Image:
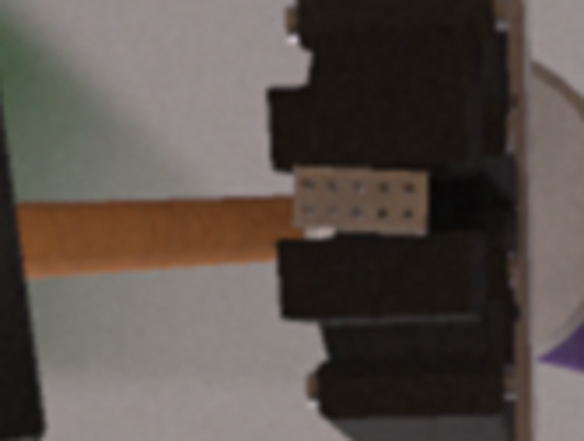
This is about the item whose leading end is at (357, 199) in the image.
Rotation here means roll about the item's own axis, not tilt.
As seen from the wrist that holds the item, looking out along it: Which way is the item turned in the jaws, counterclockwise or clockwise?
counterclockwise
